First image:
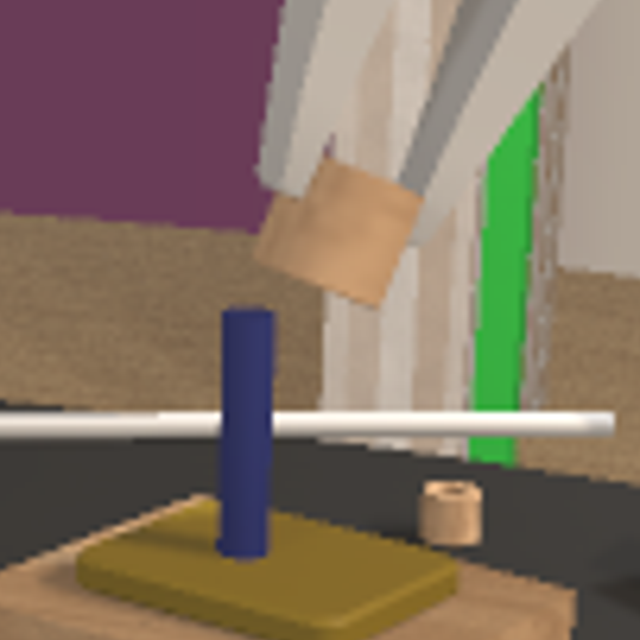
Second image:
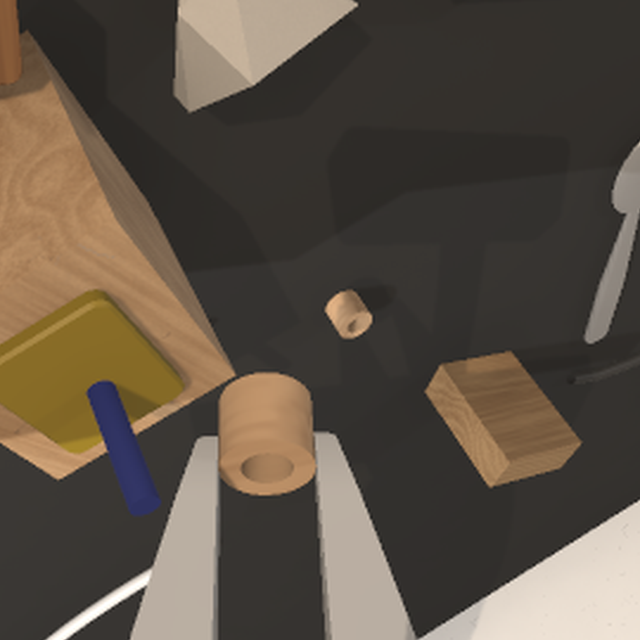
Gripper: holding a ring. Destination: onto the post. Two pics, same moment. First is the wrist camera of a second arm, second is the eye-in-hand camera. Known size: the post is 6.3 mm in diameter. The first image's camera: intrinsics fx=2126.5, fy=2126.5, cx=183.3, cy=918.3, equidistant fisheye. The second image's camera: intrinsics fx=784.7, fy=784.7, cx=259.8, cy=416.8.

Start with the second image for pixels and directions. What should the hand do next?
Swing the ring's rear end 21° to the right and 7° further from the camera, pivoting on its leading end. Move the ring 25.3 mm to the left and 36.7 mm further from the camera. Then guide it straight on.
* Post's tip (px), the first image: [249, 313]
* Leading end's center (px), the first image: [314, 285]
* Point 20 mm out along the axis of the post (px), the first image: [254, 148]
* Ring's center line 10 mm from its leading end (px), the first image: [352, 191]
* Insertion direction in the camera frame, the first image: [-0.02, 0.88, 0.48]
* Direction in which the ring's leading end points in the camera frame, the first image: [-0.36, 0.88, 0.31]
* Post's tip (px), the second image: [145, 506]
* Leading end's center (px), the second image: [265, 401]
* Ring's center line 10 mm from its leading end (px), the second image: [266, 456]
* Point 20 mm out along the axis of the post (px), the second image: [179, 597]
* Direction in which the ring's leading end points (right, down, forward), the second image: [-0.02, -0.79, 0.62]
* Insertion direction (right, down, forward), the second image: [-0.39, -0.76, 0.53]
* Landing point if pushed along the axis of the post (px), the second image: [233, 340]
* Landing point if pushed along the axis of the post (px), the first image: [309, 409]
